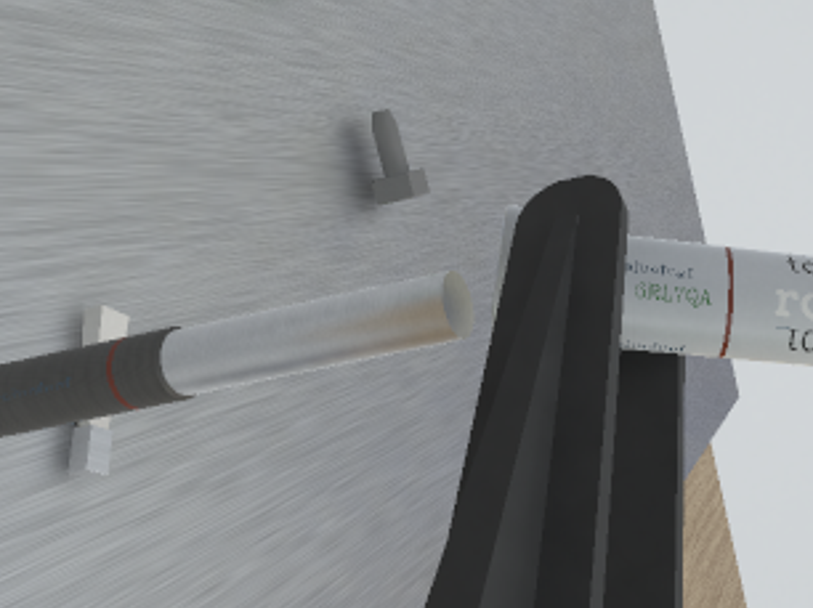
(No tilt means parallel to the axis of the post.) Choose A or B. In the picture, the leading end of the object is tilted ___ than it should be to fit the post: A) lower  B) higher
B

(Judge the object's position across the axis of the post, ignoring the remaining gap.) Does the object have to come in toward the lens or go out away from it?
out

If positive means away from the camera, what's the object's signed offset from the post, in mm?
-1.7 mm

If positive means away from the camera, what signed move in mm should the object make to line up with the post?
+1.7 mm

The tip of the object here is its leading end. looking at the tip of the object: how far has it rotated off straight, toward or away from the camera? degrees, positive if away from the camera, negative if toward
-19°

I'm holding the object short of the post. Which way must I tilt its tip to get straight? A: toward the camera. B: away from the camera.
B

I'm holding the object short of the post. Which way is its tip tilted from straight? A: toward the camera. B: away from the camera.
A

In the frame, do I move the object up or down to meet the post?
down
